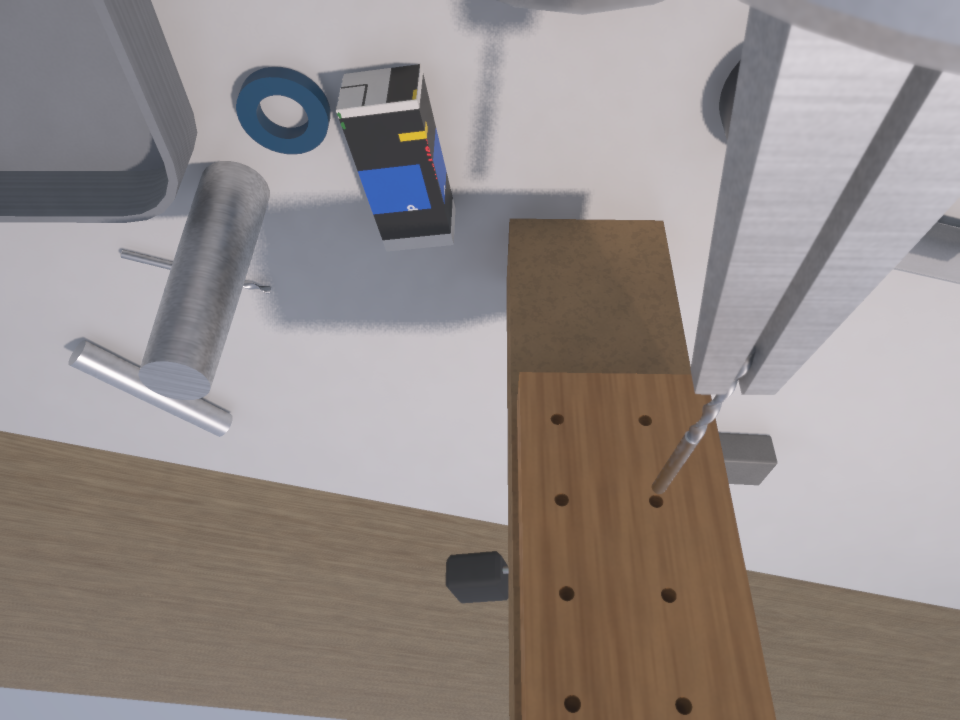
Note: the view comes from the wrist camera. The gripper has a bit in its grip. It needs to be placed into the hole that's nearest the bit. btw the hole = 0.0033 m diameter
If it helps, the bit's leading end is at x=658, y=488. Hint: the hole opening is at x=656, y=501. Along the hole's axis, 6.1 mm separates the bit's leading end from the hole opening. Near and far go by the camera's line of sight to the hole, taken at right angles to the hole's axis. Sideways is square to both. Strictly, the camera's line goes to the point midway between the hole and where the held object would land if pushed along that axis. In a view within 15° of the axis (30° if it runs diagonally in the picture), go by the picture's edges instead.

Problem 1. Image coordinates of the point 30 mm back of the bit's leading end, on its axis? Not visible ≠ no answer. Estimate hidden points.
x=705, y=417

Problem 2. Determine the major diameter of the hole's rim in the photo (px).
15 px

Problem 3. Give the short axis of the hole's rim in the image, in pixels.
13 px

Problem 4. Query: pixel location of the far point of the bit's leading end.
x=660, y=483

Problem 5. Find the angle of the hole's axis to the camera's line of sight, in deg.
28°

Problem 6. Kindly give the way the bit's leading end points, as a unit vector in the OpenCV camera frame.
[-0.10, 0.58, 0.81]

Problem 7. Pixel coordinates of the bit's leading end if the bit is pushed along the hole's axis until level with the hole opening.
x=652, y=500

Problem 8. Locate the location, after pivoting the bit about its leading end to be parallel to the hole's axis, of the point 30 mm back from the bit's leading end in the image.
x=689, y=416

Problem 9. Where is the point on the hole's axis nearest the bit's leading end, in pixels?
x=661, y=489

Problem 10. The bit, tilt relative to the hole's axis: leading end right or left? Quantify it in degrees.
left, 5°

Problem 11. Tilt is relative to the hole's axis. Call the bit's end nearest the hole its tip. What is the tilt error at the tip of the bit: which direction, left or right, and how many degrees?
Left, 5°
